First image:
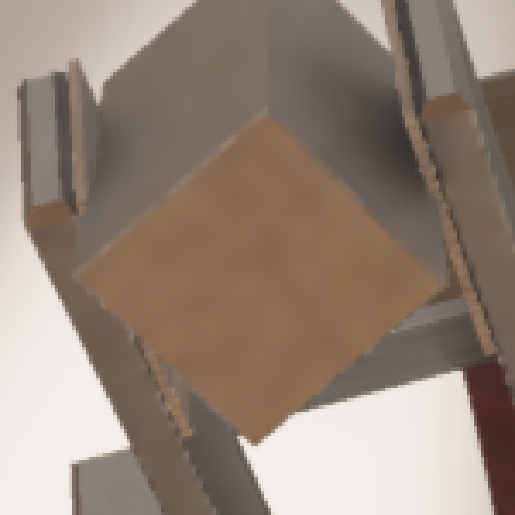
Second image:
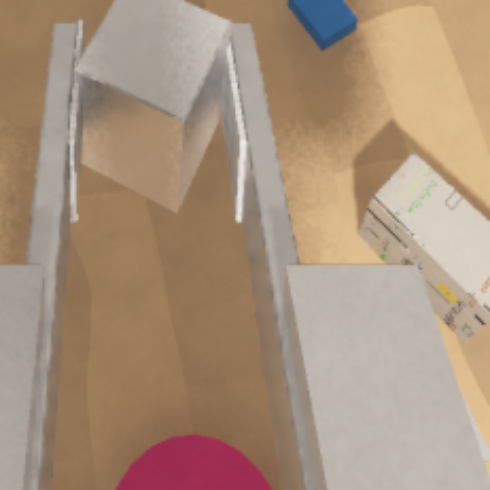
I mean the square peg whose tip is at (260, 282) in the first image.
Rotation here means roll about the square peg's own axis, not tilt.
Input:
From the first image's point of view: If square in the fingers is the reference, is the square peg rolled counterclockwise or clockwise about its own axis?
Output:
Counterclockwise

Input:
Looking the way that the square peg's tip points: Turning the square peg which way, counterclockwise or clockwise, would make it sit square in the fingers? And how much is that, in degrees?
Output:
27.0° counterclockwise

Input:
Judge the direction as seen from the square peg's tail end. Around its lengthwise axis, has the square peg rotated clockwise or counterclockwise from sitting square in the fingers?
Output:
Clockwise

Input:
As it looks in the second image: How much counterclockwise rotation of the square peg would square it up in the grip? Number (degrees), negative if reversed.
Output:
27.0

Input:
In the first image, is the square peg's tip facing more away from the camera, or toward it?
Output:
Toward
